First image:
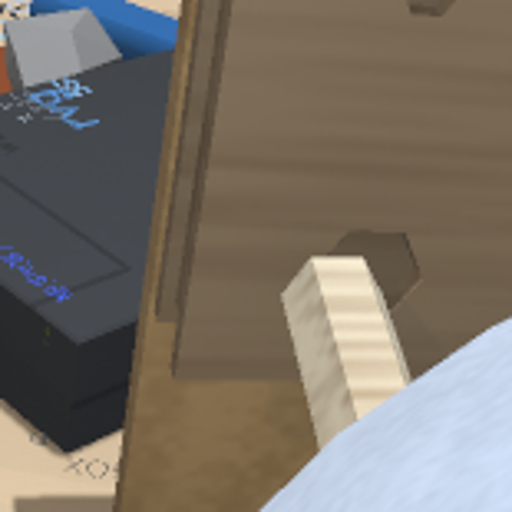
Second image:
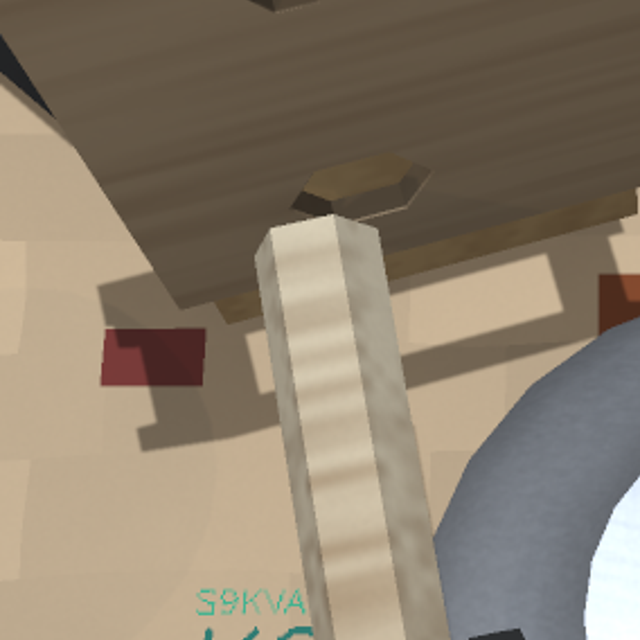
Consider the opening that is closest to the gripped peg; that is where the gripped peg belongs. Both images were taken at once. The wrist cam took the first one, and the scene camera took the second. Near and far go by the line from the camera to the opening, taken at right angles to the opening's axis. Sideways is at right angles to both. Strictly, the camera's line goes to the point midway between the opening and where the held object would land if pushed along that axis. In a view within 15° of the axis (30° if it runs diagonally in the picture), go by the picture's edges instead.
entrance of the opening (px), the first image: (367, 276)
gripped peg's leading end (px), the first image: (332, 294)
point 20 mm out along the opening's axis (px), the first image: (413, 373)
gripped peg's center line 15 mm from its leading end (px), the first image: (354, 369)
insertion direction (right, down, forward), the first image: [-0.11, -0.69, 0.72]
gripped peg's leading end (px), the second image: (316, 242)
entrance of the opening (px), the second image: (362, 190)
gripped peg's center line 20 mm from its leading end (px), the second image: (346, 428)
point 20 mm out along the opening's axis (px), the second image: (410, 368)
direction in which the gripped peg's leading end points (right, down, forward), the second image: [-0.21, -0.93, 0.30]
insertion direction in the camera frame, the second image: [-0.29, -0.91, 0.30]
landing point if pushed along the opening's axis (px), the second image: (306, 205)
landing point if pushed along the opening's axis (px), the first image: (323, 275)
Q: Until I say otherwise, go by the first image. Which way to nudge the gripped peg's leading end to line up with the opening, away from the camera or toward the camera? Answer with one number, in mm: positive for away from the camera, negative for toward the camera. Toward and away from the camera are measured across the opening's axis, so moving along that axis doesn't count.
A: 3
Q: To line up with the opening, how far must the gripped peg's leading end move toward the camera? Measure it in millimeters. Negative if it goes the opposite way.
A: -3
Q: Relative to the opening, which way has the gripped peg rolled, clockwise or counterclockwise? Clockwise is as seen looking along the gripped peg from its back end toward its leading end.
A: counterclockwise
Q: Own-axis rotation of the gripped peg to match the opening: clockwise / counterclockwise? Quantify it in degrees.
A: clockwise, 5 deg
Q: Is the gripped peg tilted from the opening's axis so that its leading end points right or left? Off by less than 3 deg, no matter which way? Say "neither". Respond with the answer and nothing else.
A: right
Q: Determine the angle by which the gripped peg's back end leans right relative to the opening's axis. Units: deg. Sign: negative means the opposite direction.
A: -4
